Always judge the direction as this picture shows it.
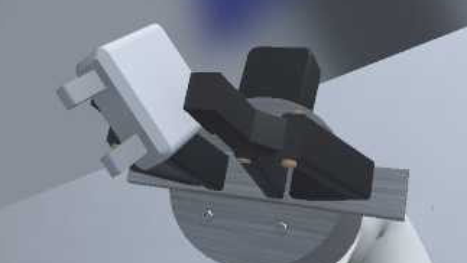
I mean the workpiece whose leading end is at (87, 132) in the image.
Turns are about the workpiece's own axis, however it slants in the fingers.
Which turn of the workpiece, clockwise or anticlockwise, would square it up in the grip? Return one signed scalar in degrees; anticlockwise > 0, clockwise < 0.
-30.0

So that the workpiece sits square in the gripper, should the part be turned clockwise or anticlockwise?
clockwise
